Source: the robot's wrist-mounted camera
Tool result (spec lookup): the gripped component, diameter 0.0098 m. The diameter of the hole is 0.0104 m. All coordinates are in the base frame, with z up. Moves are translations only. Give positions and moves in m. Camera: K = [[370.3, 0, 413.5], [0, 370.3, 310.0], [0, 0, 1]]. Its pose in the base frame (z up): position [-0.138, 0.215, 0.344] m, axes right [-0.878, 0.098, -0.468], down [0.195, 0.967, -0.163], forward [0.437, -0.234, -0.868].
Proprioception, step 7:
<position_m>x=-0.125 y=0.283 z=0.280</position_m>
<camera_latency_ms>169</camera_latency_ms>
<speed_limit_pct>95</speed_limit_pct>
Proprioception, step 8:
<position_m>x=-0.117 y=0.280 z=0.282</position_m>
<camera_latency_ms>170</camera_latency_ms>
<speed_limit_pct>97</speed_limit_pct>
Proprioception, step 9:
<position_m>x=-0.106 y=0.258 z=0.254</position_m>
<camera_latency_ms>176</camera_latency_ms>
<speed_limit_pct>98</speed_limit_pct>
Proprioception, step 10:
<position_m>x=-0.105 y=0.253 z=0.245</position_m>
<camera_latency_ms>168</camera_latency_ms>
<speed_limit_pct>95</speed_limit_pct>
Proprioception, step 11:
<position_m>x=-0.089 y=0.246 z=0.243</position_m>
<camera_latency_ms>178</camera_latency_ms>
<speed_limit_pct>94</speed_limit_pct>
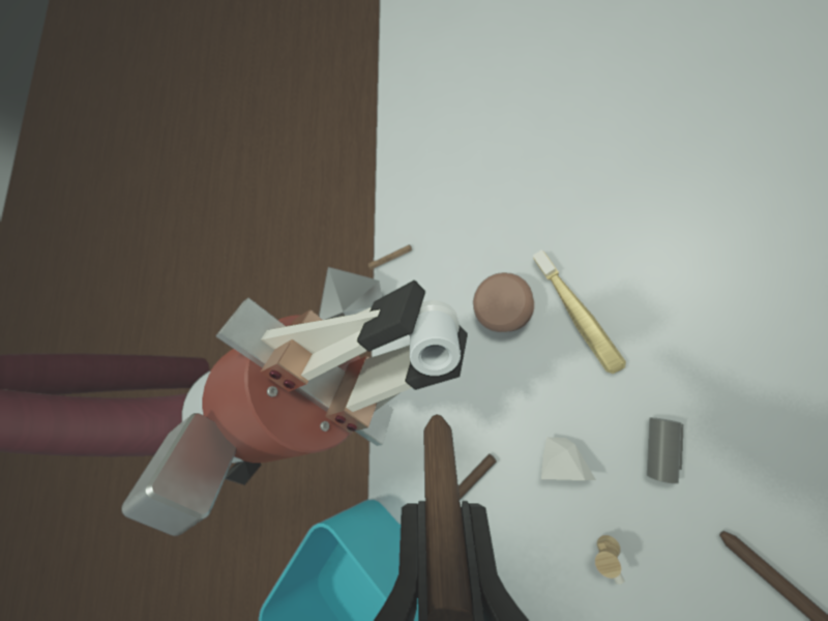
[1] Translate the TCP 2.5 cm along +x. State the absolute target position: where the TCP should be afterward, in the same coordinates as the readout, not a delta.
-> x=-0.064 y=0.246 z=0.243
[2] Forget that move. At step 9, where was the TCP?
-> x=-0.106 y=0.258 z=0.254
